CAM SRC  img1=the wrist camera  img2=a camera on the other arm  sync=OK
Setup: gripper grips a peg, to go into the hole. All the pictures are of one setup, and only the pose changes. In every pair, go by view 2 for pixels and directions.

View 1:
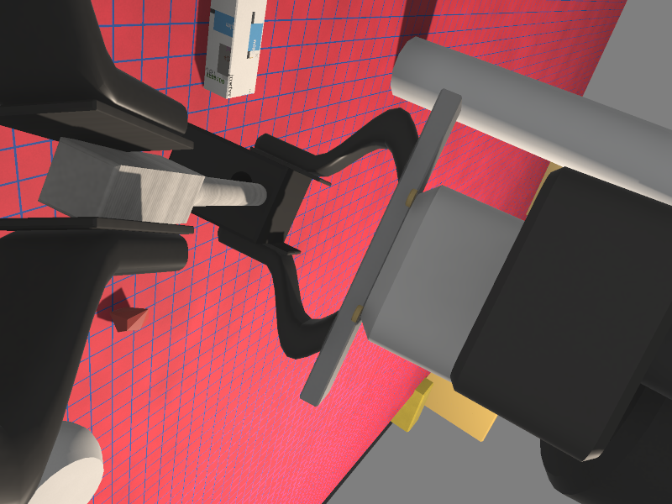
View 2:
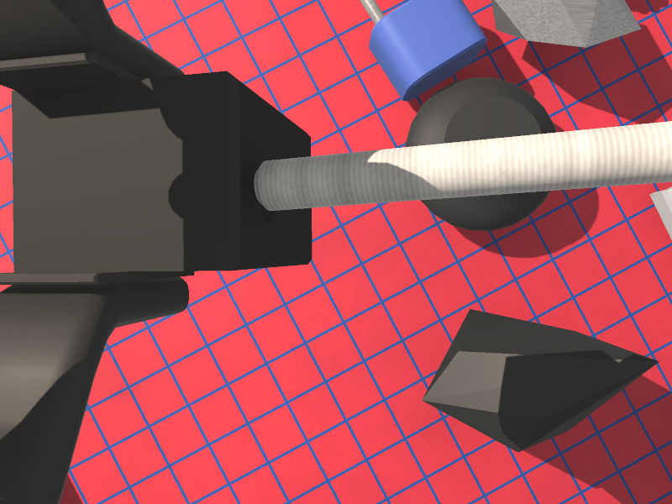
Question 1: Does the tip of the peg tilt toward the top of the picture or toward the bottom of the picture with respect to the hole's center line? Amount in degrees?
Down, 2°
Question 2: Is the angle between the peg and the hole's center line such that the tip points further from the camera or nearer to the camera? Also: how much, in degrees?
Further, 2°

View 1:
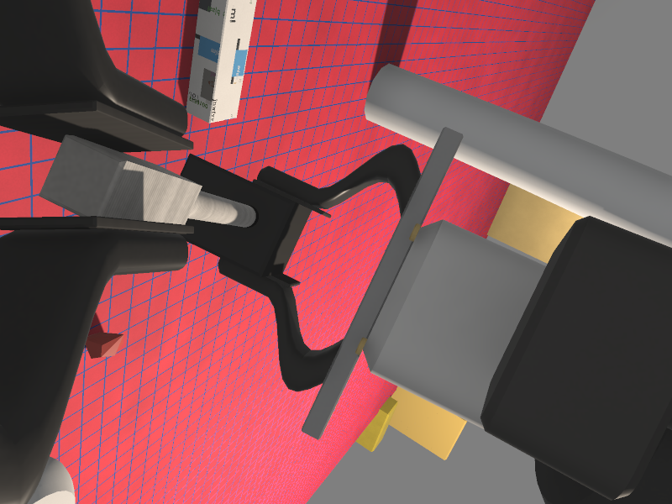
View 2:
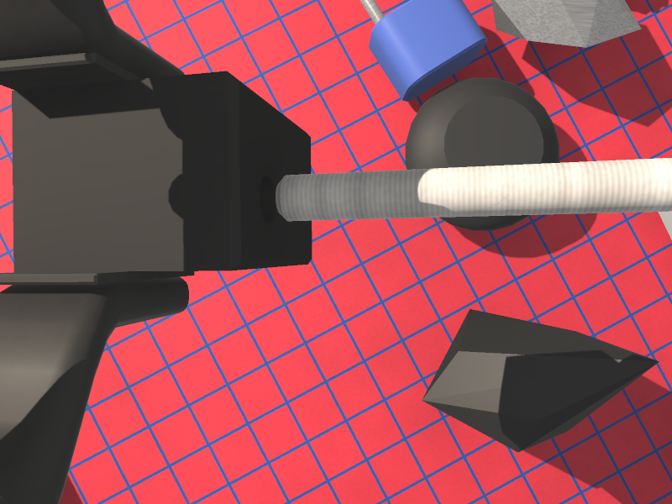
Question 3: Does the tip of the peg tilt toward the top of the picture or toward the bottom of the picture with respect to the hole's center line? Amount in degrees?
0°
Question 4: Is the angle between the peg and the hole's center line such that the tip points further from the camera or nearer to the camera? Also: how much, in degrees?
0°

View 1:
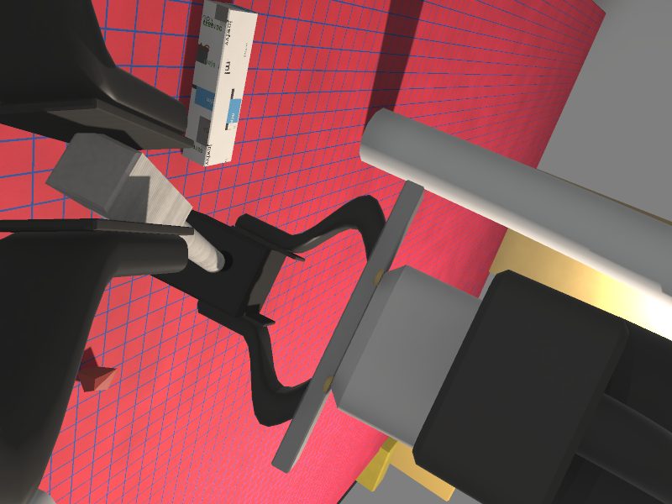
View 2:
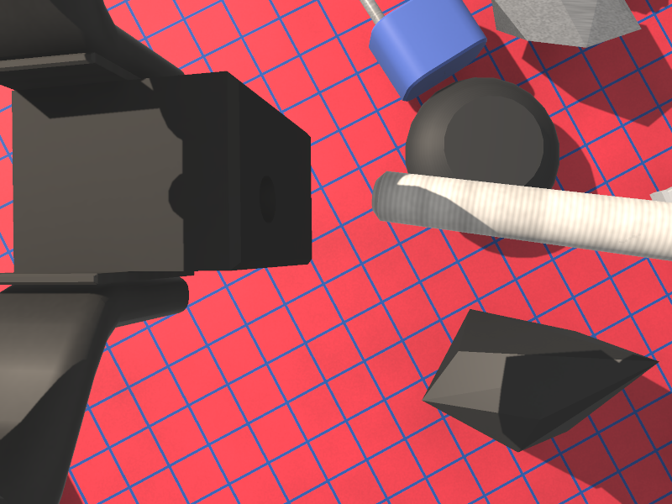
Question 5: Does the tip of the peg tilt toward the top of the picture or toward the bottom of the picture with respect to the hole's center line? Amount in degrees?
Up, 9°
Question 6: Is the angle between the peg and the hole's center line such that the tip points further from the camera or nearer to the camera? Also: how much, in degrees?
Further, 5°

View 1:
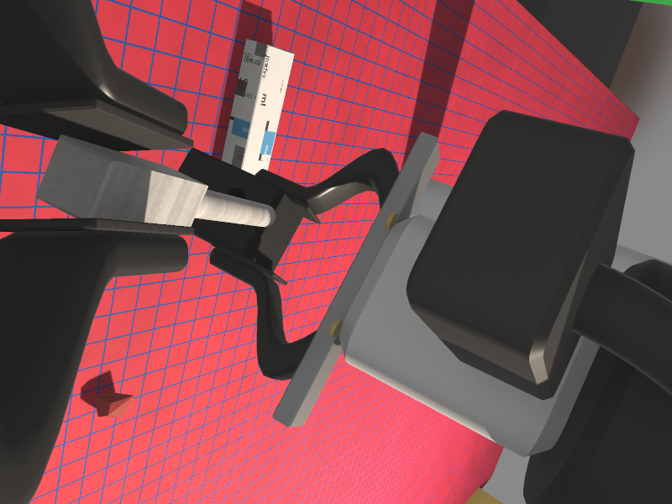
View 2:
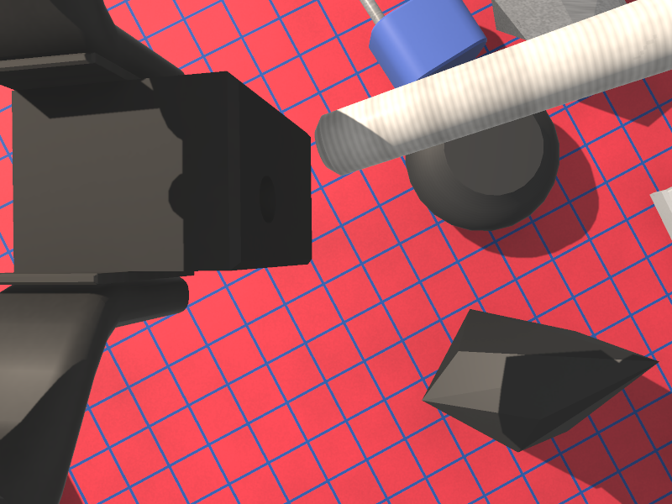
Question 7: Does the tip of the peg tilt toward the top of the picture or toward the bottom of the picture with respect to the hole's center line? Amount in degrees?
Down, 15°
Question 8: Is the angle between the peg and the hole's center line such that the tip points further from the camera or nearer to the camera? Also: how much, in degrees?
Further, 4°
